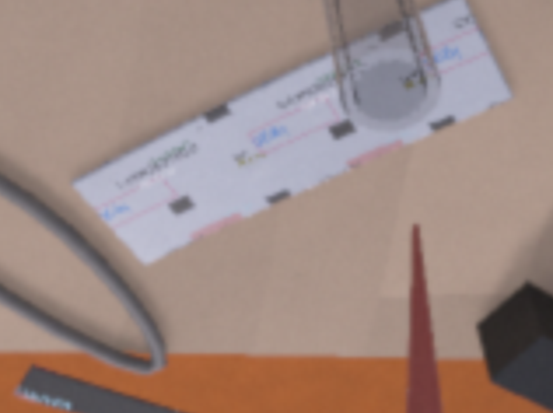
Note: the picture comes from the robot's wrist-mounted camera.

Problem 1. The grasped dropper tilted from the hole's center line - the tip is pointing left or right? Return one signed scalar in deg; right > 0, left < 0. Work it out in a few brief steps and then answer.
Tip at (415, 226)
20 mm back along its center line: (421, 341)
If it were straight, that would be at (438, 328)
The difference has a component of 20.2 px left
At about 7.62 px/mm, that's 20.2 / 7.62 = 2.7 mm
Its tail end leans asin(2.7 / 20) = 8° that way, so its tip points right
Answer: 8
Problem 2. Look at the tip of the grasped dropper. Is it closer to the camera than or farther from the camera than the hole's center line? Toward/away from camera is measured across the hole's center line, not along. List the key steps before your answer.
Tip at (415, 226), hole at (390, 91)
Gap along the axis ≈ 26.8 mm
Pushed straight in, it lands at (389, 116)
Its miss has a component of 24.2 px farther from the camera
Scale that way ≈ 5.04 px/mm
Offset = 24.2 / 5.04 = 4.8 mm
Answer: Farther
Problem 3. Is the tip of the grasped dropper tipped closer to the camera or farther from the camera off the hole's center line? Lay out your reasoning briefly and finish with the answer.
If it were straight, the grasped dropper would be seen about 43° from end-on
It's seen about 49° from end-on
Its tail end leans 49 - 43 = 6° farther from the camera, so its tip points closer to the camera
Answer: Closer
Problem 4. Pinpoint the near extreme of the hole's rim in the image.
(383, 61)
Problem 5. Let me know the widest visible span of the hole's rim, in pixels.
75 px
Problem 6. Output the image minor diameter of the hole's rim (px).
60 px
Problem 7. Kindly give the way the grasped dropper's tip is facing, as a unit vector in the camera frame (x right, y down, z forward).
[0.00, -0.86, 0.51]
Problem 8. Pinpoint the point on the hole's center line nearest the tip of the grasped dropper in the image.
(417, 200)
